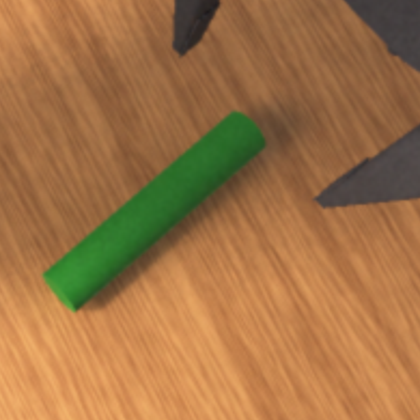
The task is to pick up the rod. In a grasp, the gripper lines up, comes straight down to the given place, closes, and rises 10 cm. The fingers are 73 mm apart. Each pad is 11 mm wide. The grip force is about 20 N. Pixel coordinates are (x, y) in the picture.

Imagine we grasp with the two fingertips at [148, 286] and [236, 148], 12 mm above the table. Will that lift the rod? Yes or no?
No
